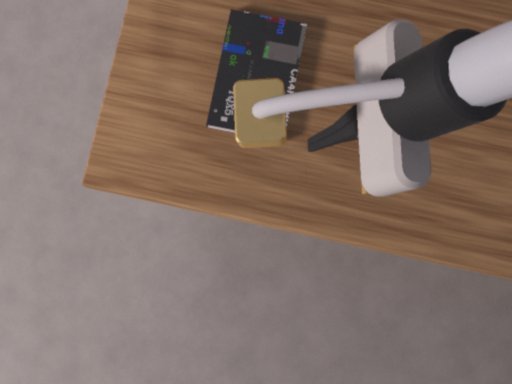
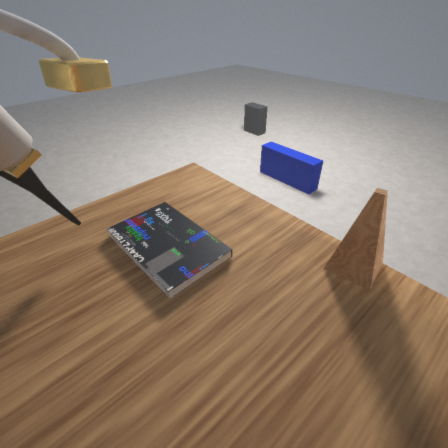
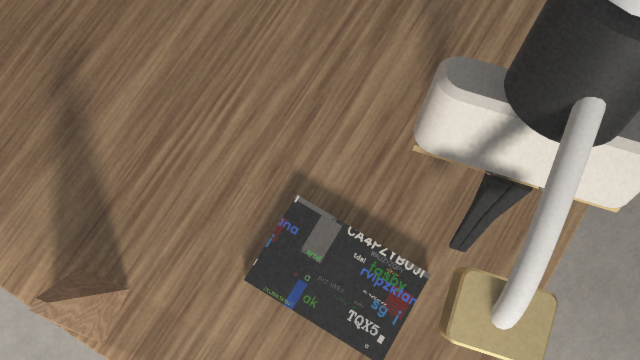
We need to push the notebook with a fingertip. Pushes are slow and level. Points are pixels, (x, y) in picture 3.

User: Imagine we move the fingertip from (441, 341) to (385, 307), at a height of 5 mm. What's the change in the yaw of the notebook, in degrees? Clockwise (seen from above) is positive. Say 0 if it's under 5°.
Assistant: 0
